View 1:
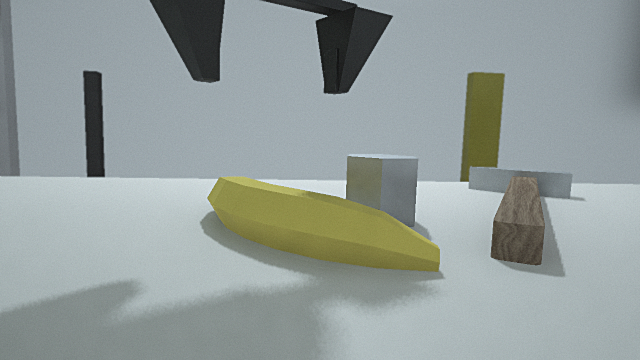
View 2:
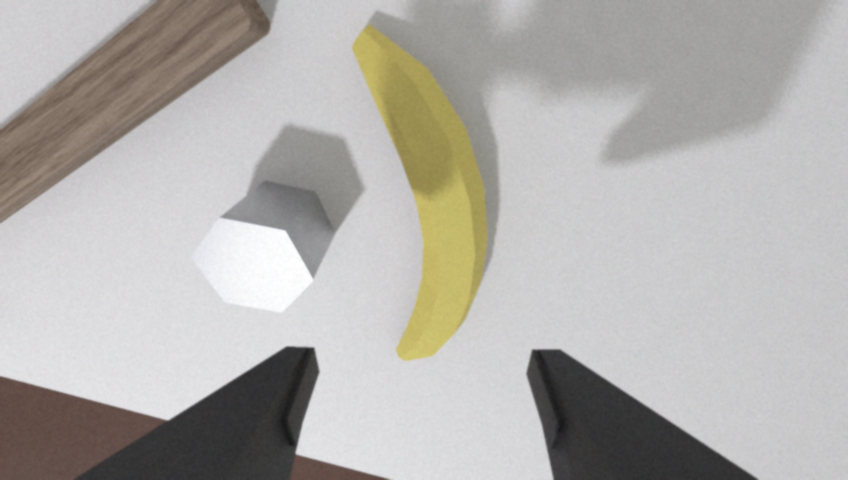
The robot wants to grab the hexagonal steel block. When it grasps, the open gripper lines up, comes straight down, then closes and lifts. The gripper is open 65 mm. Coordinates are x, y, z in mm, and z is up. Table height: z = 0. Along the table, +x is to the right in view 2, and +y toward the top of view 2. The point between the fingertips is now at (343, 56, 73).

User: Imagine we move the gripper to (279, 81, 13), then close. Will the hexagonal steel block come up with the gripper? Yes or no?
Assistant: Yes
